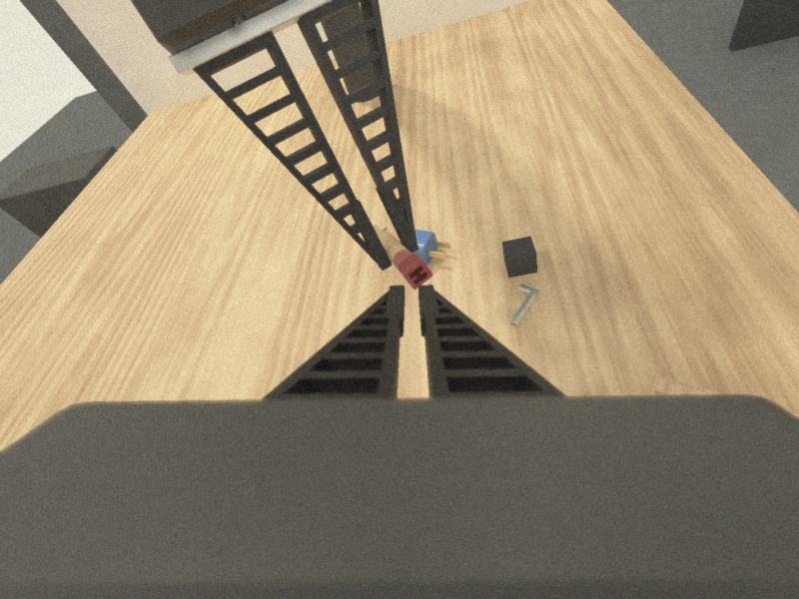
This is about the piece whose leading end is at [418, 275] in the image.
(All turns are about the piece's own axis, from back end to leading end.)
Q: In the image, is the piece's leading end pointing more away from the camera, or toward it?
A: toward
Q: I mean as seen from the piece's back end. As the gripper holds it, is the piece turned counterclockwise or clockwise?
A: clockwise
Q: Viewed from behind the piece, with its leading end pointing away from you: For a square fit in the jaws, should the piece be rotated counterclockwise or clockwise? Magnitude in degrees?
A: counterclockwise, 9 degrees
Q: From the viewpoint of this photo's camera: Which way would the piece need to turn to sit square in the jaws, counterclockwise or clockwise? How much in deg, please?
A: clockwise, 9 degrees
